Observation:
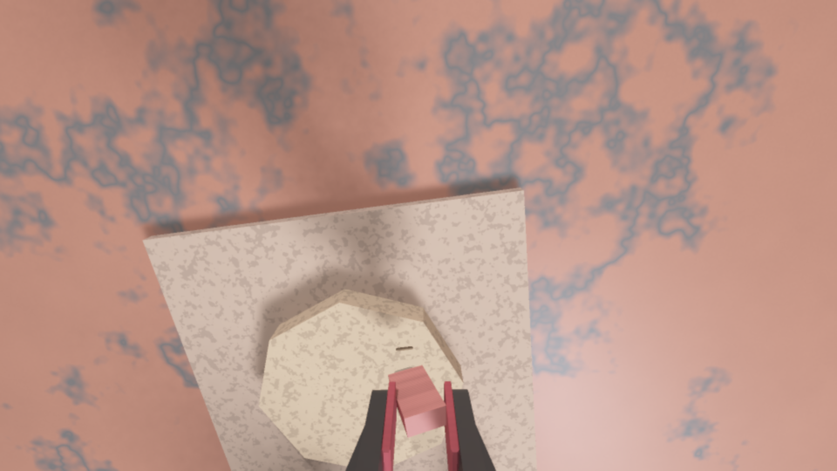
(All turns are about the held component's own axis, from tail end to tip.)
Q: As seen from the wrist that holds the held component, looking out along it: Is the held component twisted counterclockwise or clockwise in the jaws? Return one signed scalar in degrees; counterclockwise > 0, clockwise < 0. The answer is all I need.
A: 9
